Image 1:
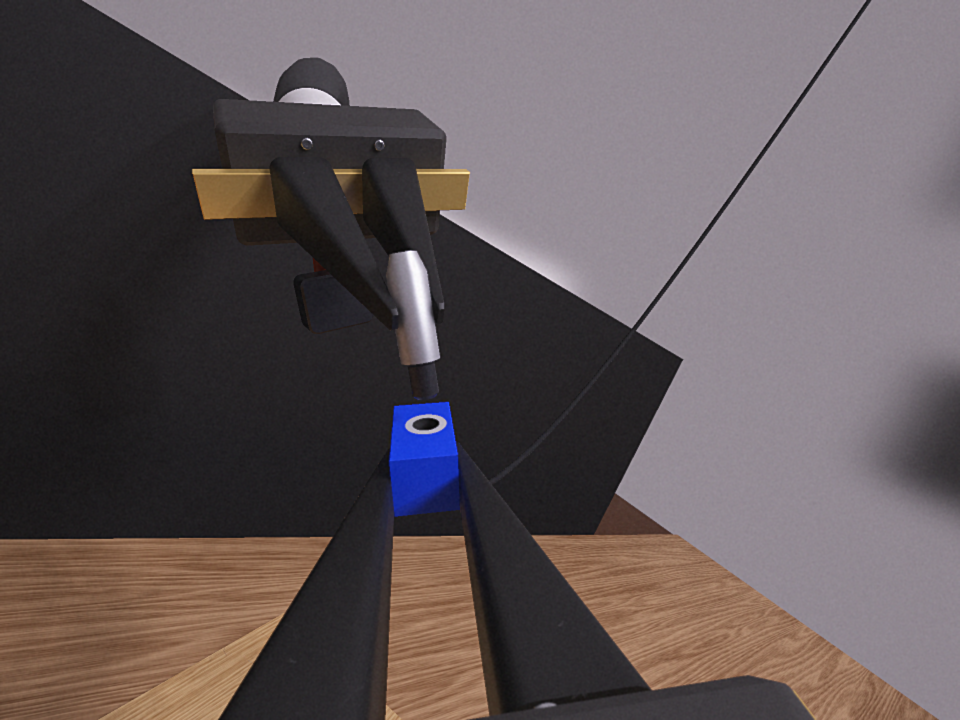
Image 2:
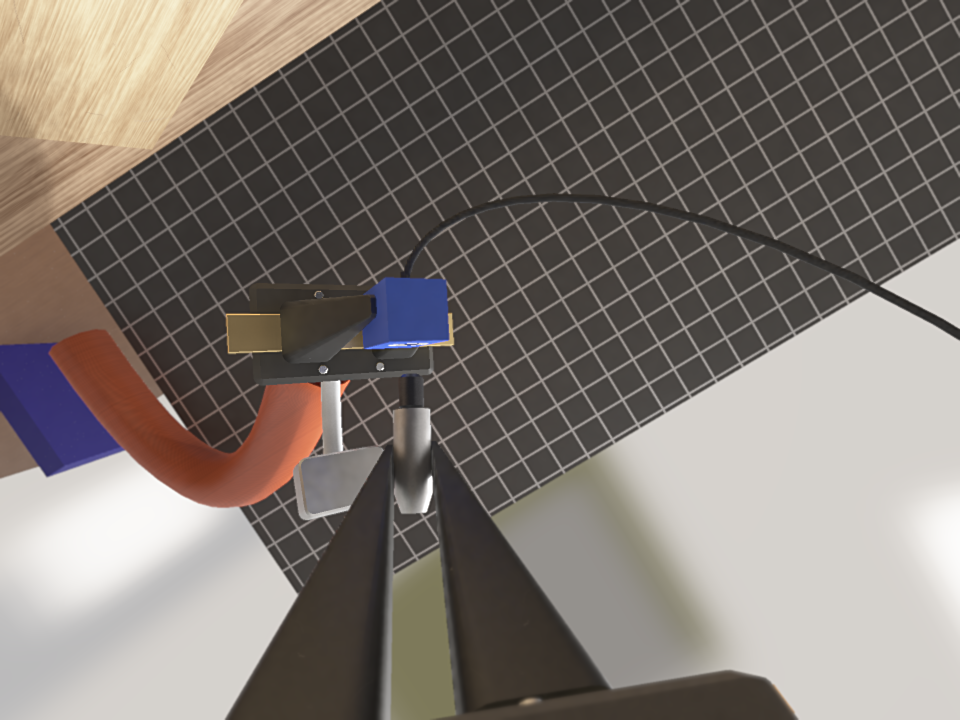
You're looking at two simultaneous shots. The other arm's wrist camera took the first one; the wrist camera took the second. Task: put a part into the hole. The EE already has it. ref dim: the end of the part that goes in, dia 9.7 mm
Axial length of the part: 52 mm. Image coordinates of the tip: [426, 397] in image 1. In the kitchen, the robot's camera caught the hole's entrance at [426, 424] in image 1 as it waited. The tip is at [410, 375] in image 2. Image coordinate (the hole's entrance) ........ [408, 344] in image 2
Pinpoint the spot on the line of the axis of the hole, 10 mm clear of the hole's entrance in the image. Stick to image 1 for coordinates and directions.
[424, 400]
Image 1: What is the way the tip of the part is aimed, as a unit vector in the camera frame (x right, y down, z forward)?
[0.13, 0.97, 0.18]
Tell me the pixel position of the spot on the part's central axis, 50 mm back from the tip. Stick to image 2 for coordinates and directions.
[413, 506]
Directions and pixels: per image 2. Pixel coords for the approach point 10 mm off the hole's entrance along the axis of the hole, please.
[410, 369]
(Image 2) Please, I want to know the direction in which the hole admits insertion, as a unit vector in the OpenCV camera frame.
[-0.06, -1.00, 0.01]
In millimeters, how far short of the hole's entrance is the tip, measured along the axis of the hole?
12 mm
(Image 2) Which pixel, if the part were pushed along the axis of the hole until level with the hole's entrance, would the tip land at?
[409, 344]
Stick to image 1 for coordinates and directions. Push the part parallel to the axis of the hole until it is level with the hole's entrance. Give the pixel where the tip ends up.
[428, 426]
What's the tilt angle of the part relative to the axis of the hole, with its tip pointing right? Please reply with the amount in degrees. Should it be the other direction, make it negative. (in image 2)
+2
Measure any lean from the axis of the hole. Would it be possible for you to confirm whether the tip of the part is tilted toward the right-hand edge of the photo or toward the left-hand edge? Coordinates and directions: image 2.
It is tilted toward the right-hand edge.
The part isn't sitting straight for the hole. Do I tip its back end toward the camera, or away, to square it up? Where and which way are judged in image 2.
Away
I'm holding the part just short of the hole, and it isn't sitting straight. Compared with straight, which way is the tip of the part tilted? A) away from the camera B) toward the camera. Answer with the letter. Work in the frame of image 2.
A
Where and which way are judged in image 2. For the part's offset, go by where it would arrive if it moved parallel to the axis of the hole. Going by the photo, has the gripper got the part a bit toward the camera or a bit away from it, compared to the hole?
A bit away from the camera, 2 mm.
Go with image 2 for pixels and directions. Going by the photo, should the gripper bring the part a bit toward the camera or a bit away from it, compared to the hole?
A bit toward the camera, 2 mm.
